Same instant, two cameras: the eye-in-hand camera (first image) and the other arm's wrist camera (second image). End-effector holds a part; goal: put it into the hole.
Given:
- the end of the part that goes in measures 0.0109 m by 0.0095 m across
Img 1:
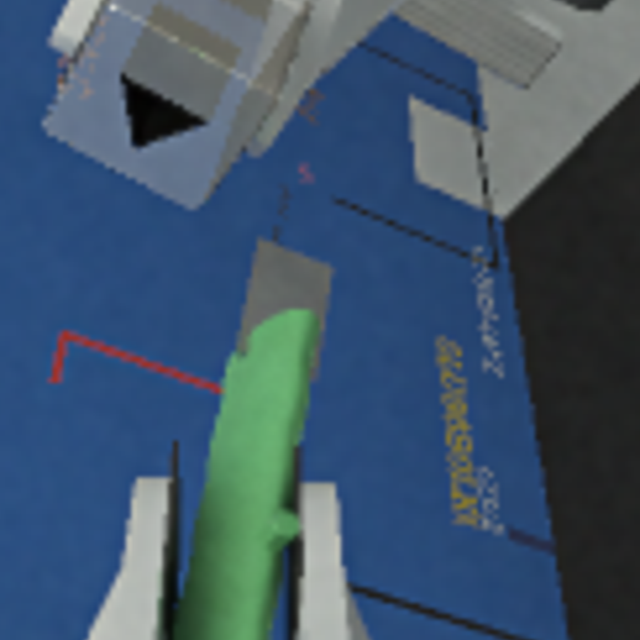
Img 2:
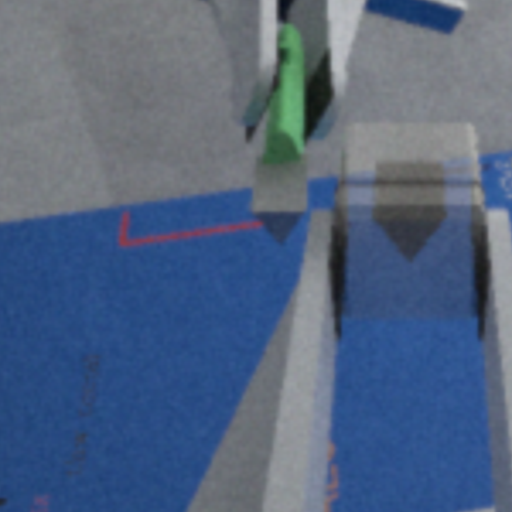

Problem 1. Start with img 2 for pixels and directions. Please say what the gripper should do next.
Tilt the part's rear end 6° right, pivoting on its tip. Roll it 2° clockwise, as seen from its rear end. Shift the part 23.8 mm right and 15.2 mm to the near side. Then slide it straight in.
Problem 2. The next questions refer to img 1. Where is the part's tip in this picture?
[286, 264]
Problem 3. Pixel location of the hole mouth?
[154, 115]
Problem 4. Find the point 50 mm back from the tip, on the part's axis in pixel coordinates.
[222, 623]
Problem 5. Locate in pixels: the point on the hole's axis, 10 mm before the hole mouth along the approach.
[129, 170]
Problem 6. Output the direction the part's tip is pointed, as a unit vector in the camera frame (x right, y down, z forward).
[0.16, -0.74, 0.66]
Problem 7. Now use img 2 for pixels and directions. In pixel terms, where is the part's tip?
[279, 223]
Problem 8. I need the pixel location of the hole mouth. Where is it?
[409, 176]
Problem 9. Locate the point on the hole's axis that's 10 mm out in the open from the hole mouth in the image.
[409, 144]
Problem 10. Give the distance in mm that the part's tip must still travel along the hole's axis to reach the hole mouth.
0.7 mm
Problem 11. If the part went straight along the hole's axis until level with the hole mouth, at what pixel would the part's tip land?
[279, 225]
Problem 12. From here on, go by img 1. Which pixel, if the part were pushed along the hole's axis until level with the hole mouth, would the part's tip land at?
[287, 260]
